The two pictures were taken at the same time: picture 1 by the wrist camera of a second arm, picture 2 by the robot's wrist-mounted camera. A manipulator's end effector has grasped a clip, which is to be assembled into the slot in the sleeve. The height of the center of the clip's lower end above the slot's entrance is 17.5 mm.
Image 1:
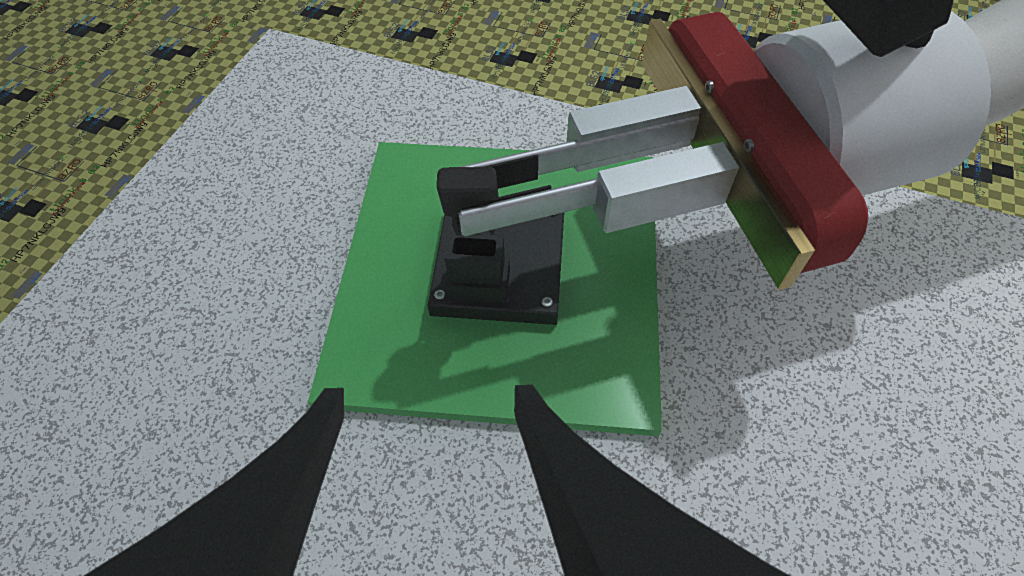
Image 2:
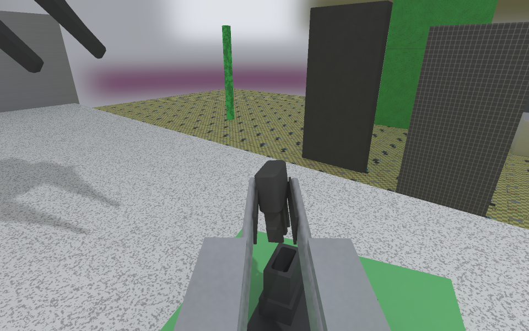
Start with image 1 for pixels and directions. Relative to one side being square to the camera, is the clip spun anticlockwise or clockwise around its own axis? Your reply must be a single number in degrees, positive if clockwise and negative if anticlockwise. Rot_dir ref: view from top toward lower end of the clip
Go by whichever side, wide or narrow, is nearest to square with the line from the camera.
11.3
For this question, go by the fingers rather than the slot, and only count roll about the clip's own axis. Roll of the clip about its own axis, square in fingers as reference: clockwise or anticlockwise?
clockwise
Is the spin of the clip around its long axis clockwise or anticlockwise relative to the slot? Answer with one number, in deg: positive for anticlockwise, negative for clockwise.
4.7
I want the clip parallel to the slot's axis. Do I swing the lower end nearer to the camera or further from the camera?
nearer
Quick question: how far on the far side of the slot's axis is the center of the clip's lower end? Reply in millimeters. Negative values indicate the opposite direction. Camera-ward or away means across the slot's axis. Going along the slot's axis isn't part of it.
-2.7
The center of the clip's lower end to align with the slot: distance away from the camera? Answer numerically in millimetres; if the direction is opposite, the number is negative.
2.7
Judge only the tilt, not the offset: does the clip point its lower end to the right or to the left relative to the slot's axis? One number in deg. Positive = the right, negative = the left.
2.5
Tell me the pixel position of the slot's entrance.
[474, 246]
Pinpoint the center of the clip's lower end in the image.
[475, 227]
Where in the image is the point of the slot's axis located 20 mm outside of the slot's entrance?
[471, 218]
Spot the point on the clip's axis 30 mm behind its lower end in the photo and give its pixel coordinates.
[468, 188]
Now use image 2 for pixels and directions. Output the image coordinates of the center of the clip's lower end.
[279, 233]
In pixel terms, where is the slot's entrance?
[284, 258]
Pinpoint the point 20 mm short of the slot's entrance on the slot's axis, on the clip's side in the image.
[285, 228]
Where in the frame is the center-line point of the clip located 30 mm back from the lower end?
[272, 180]
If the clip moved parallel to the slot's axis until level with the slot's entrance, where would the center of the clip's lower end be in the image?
[279, 260]
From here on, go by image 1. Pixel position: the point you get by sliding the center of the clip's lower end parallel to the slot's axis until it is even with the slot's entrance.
[478, 251]
